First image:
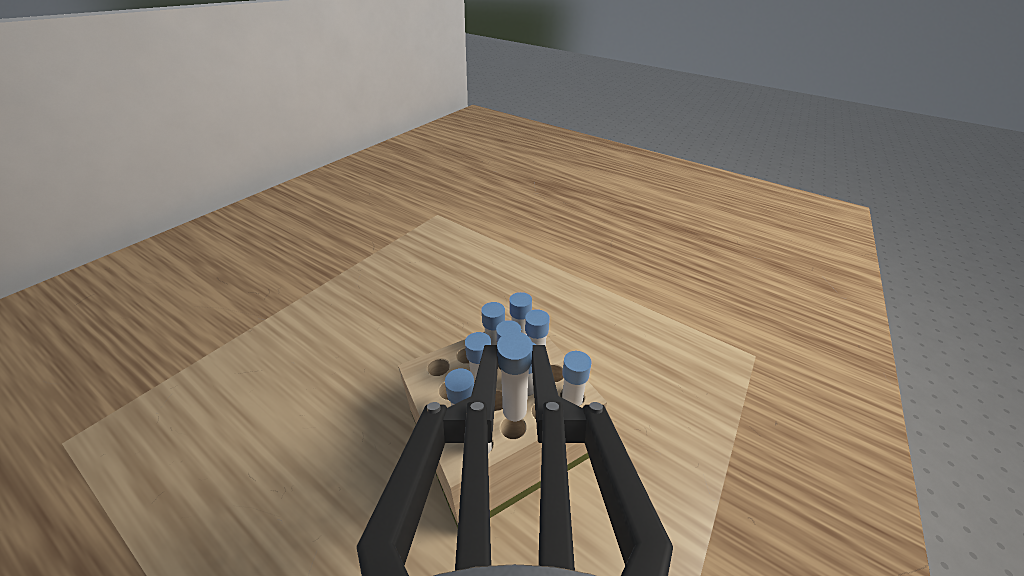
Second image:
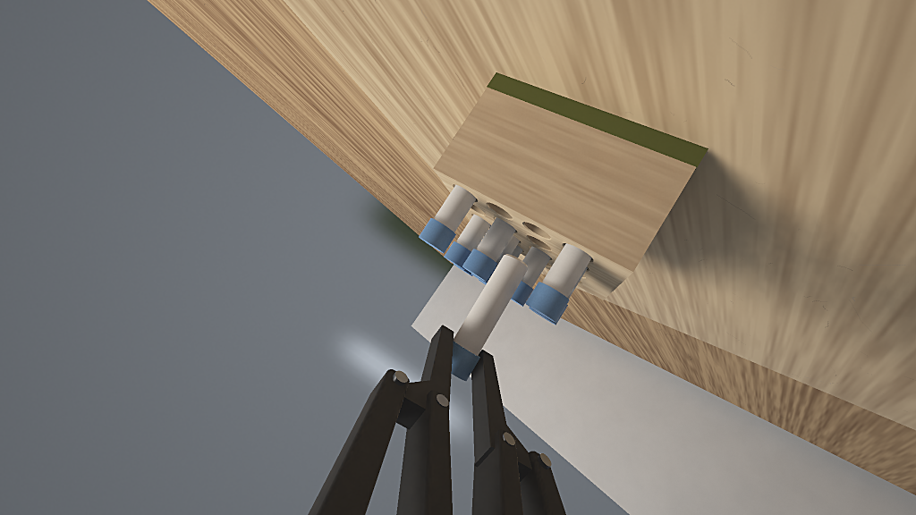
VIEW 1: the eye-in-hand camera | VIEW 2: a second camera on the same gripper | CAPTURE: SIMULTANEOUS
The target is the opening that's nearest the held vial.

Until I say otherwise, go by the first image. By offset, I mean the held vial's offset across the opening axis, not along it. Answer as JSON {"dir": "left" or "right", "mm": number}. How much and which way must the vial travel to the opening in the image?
{"dir": "left", "mm": 1.1}

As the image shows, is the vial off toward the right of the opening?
Yes

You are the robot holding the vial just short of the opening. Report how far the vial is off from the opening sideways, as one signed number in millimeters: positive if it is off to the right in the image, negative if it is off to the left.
+1.1 mm

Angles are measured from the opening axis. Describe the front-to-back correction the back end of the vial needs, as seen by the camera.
Leaning away from the camera

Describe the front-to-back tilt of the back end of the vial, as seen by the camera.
Leaning toward the camera

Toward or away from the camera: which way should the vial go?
Away from the camera

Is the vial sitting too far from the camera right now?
No

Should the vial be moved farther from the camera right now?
Yes
